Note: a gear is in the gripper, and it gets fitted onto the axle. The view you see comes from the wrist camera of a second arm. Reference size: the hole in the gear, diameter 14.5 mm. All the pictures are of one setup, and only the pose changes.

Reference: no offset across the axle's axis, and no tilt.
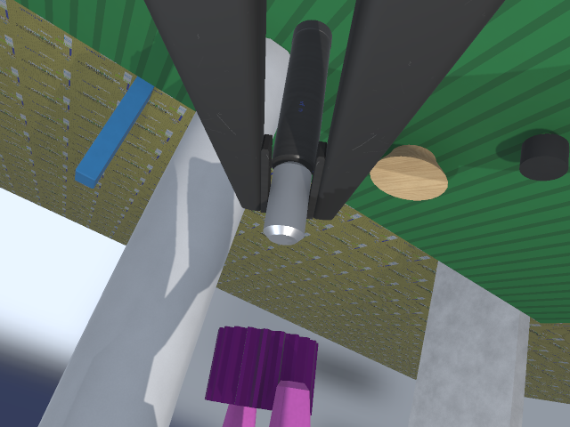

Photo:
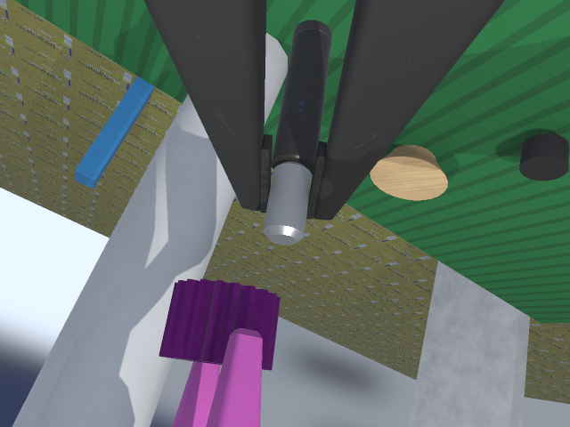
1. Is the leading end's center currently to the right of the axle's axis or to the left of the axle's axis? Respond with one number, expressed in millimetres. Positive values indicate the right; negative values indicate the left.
-12
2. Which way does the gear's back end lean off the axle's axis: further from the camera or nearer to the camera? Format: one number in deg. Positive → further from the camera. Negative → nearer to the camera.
3
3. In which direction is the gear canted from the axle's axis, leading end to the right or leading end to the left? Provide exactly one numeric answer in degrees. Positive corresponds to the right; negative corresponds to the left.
-1
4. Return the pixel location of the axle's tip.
(282, 239)
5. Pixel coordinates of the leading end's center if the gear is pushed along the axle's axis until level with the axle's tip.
(242, 221)
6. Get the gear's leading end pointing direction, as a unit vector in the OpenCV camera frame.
[0.11, -0.92, 0.38]

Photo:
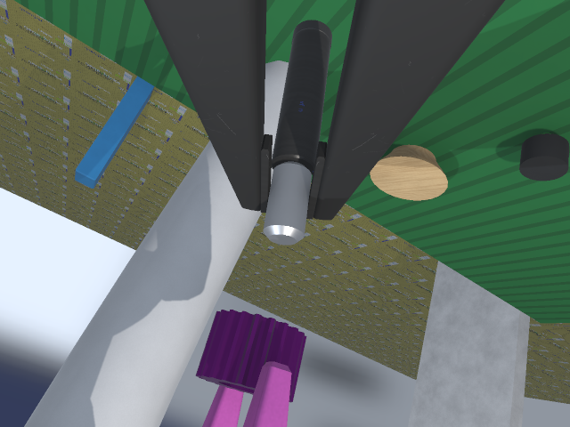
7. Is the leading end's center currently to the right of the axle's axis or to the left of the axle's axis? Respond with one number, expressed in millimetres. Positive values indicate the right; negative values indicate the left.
-3
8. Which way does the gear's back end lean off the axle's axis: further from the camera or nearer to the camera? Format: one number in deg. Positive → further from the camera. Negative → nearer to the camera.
-3
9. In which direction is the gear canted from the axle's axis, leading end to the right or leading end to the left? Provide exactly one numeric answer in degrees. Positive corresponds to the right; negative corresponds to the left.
6
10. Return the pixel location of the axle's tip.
(282, 239)
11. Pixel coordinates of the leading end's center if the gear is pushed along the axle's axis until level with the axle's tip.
(273, 246)
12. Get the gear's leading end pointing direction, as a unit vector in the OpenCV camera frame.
[0.24, -0.85, 0.46]

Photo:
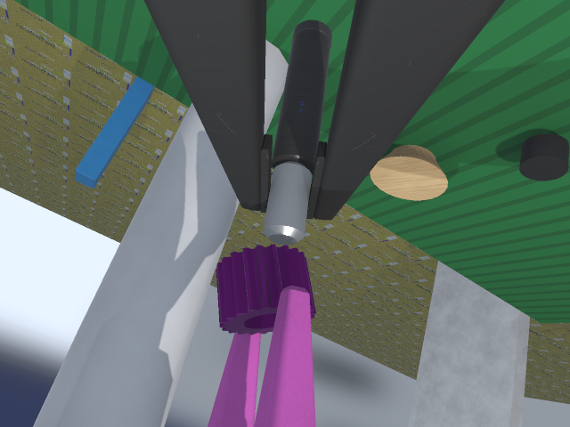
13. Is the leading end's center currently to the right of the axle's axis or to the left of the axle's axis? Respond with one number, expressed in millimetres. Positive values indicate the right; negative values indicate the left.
-5
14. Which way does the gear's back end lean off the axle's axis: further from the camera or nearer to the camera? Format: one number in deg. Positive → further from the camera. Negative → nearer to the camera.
-7
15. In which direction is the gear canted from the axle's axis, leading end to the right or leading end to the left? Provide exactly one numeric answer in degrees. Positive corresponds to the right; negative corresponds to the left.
-15
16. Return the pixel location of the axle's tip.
(282, 239)
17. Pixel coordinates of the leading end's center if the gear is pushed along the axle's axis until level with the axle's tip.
(265, 242)
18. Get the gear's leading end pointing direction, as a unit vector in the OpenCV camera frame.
[-0.14, -0.86, 0.50]

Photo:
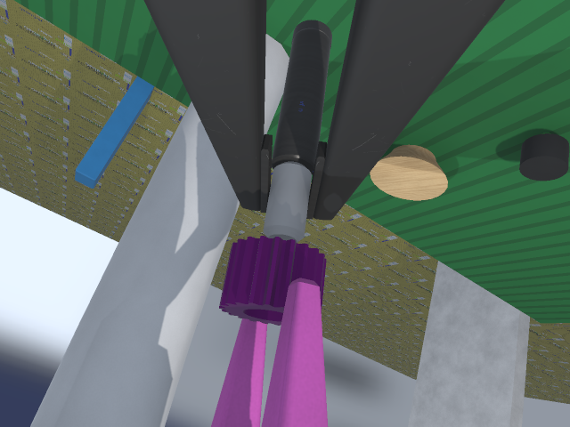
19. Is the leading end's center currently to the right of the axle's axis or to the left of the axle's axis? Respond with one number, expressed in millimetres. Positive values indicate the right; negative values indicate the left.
-1
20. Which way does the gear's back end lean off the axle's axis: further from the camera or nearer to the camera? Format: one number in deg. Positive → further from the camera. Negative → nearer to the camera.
0
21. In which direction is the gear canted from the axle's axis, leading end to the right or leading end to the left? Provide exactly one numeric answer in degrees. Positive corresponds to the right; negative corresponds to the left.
0
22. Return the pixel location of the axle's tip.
(282, 239)
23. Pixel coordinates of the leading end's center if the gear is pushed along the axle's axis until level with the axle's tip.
(281, 234)
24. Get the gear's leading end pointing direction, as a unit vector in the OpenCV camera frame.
[0.13, -0.90, 0.42]

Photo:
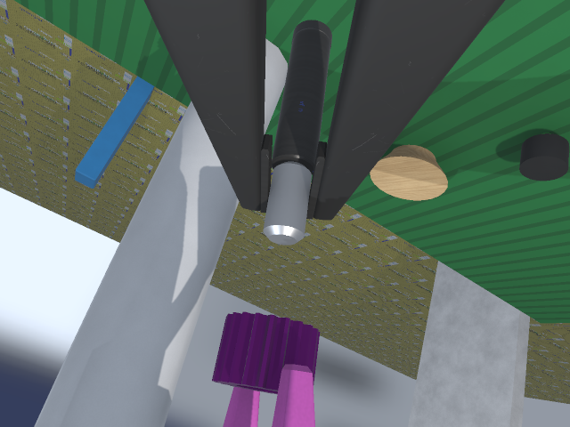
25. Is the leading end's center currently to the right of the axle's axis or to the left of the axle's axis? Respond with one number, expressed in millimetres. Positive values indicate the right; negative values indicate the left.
1
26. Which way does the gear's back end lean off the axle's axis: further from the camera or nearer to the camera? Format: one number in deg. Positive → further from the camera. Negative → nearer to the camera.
-1
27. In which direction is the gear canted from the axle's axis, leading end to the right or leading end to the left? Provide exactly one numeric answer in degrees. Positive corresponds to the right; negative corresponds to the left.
2
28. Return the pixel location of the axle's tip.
(282, 239)
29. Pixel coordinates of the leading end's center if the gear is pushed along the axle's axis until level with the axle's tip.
(284, 246)
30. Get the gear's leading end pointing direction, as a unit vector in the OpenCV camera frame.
[0.16, -0.88, 0.44]

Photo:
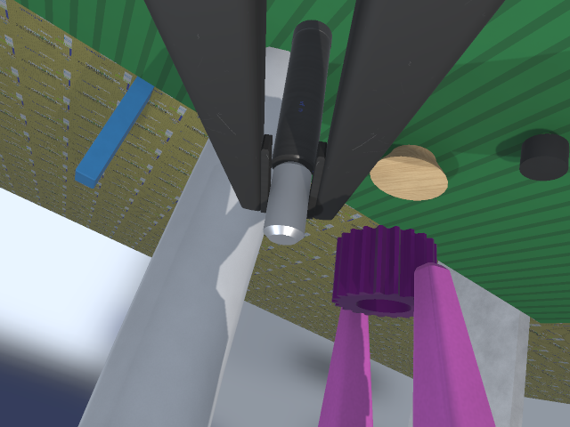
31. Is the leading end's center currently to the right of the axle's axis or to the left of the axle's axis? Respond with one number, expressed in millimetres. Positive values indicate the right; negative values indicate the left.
30
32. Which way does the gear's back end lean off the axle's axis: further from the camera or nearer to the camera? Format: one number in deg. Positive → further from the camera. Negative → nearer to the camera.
0
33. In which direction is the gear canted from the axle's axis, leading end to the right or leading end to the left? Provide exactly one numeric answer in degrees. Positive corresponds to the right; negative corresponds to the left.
0
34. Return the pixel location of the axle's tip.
(282, 239)
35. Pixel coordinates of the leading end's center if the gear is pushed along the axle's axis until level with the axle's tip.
(385, 244)
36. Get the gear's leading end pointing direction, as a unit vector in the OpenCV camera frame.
[0.13, -0.90, 0.42]

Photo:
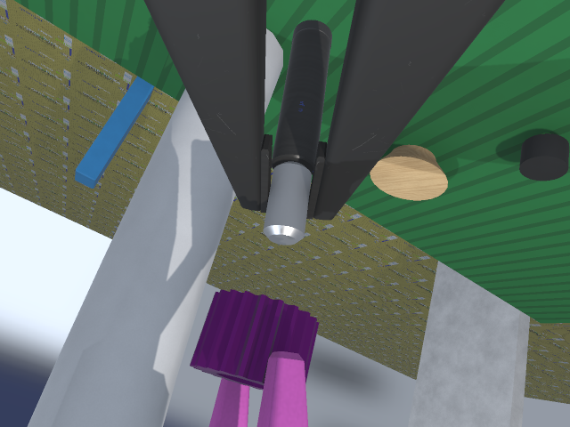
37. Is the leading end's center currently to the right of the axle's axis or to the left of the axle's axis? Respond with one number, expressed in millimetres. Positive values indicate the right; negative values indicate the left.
-2
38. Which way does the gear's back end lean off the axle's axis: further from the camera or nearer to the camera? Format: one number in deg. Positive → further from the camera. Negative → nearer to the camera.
-2
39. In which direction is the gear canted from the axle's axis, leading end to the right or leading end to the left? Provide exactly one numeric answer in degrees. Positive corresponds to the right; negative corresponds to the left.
7
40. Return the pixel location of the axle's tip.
(282, 239)
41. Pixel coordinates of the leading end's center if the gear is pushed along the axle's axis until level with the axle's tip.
(279, 225)
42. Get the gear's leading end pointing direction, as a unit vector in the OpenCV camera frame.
[0.25, -0.86, 0.45]
